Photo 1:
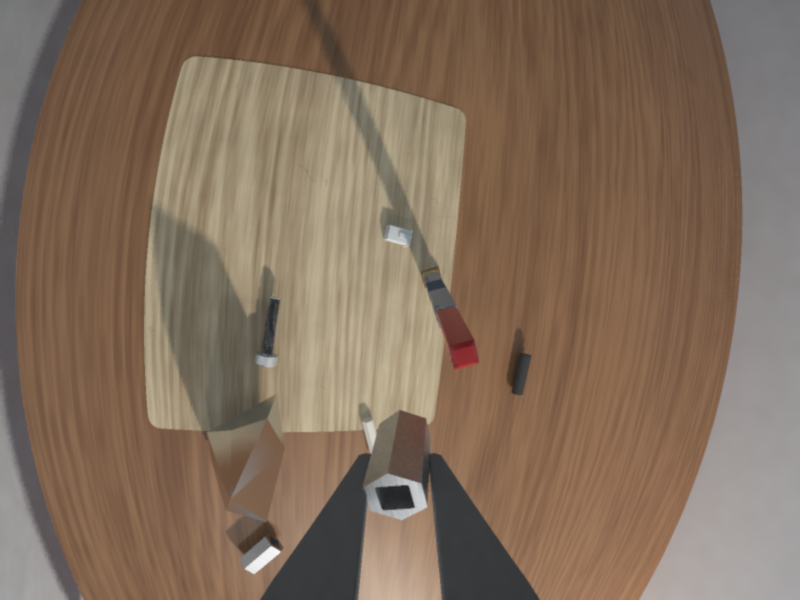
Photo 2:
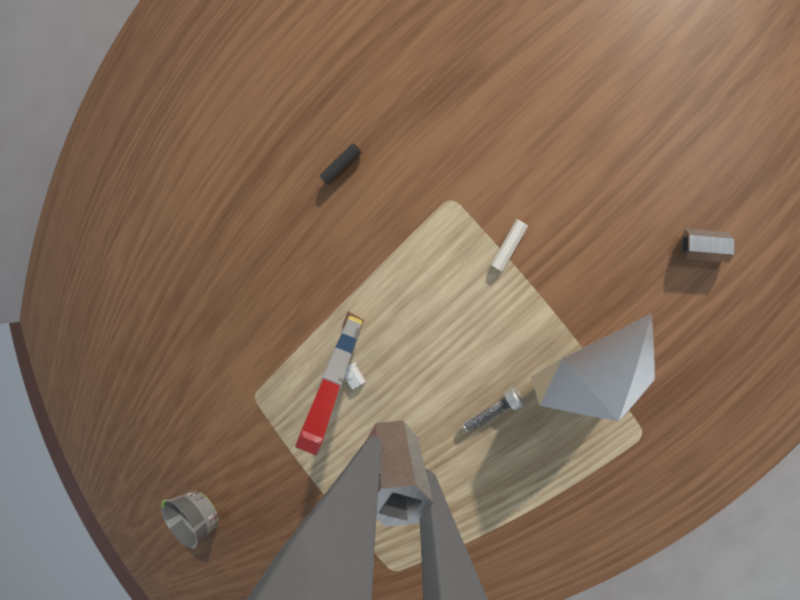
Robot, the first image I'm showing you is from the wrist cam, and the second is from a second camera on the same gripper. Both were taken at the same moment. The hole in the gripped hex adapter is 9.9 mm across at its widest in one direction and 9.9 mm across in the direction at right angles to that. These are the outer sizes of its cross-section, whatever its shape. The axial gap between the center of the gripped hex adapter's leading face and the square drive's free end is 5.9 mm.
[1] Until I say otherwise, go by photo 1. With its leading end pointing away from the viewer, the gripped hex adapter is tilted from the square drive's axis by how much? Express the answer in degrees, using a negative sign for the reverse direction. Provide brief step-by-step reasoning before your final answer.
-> Leading end at (405, 431)
30 mm back along its center line: (396, 489)
If it were straight, that would be at (406, 486)
The difference has a component of 1.8 px away from the viewer
At about 2.53 px/mm, that's 1.8 / 2.53 = 0.7 mm
Its back end leans asin(0.7 / 30) = 1° that way, so its leading end points toward the viewer
Final answer: -1
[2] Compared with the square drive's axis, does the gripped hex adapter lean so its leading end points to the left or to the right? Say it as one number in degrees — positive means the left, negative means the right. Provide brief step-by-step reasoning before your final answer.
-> Leading end at (405, 431)
30 mm back along its center line: (396, 489)
If it were straight, that would be at (406, 486)
The difference has a component of 10.3 px to the left
At about 3.42 px/mm, that's 10.3 / 3.42 = 3.0 mm
Its back end leans asin(3.0 / 30) = 6° that way, so its leading end points to the right
Final answer: -6
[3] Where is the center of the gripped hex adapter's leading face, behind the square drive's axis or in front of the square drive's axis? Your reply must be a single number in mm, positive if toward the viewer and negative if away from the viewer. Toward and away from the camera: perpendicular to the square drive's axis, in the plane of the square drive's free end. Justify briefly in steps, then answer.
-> Photo 1: leading end at (405, 431), square drive at (464, 356)
Photo 2: leading end at (391, 440), square drive at (308, 445)
Let g be the gap along the axis, d the offset away from photo 1's camera, and s the offset to the right in photo 1
s ≈ -25.2 mm
In photo 1 it looks 17.0 mm out along the axis: 0.4 g + 0.89 d + 0.21 s = 17.0
In photo 2 it looks -11.9 mm out along the axis: 0.62 g - 0.78 d - 0.08 s = -11.9
Solving: g = 5.8 mm, d = 22.4 mm
Final answer: -22.4
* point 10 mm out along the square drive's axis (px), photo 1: (469, 367)
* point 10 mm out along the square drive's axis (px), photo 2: (302, 460)
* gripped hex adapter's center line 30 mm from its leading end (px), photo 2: (399, 497)
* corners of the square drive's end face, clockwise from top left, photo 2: (301, 434), (320, 442), (314, 456), (296, 448)
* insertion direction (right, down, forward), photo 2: [0.00, -0.25, 0.97]
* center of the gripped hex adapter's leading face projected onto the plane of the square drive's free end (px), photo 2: (391, 431)
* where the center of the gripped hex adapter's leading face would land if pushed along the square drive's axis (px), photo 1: (405, 423)
